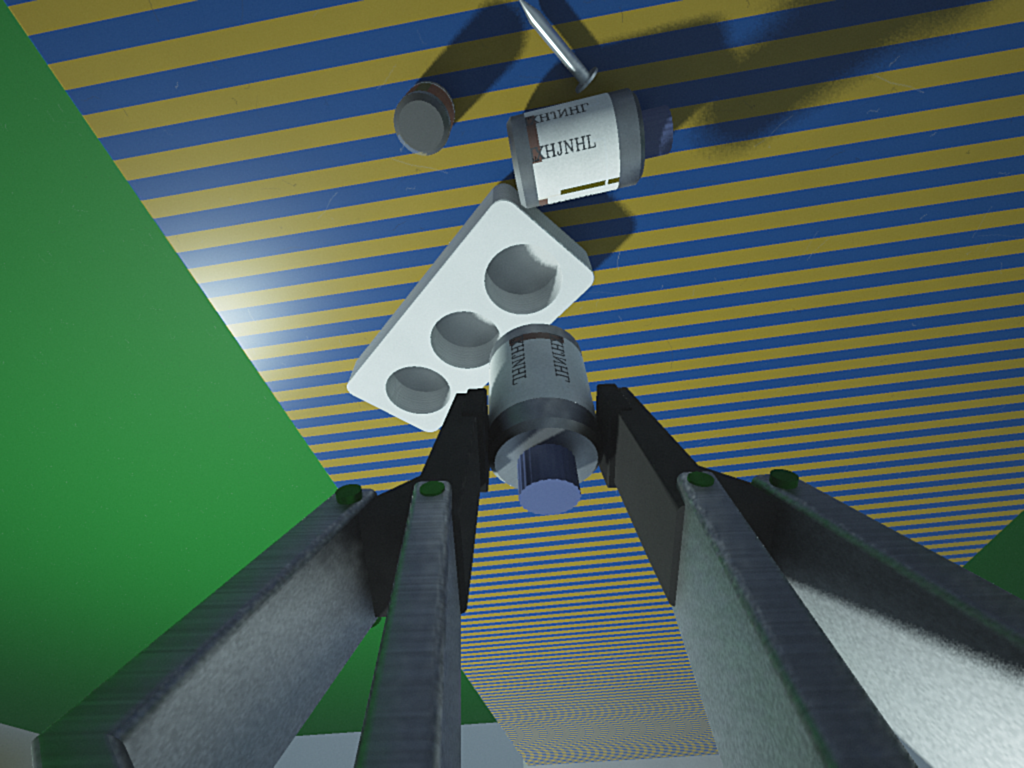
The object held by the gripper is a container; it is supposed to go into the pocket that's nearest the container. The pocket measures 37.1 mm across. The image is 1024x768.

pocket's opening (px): (523, 281)
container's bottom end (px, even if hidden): (535, 358)
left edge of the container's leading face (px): (495, 362)
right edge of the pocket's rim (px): (562, 277)
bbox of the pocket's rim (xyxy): [484, 243, 562, 314]
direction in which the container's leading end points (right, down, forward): [-0.03, -0.67, 0.74]
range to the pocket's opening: 21.8 cm
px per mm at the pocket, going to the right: 2.1
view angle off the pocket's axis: 29°
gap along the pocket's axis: 5.98 cm
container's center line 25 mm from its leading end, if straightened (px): (539, 405)
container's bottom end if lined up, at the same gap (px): (530, 359)
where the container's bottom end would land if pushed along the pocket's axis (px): (527, 280)
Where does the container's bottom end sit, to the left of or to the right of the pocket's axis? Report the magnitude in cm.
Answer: 0.18 cm right
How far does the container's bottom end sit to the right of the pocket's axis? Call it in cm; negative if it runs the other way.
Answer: 0.18
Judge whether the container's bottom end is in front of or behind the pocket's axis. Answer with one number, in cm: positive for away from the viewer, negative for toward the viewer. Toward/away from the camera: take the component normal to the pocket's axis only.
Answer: -0.03
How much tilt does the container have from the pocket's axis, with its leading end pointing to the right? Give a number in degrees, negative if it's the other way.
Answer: 0
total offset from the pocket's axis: 0.19 cm
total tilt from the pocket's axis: 1°
